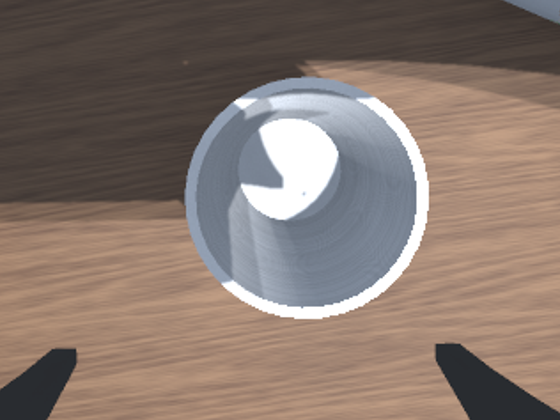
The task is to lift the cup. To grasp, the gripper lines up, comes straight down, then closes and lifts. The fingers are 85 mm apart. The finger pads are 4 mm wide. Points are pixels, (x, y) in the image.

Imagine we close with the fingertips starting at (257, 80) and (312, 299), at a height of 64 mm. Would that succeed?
Yes
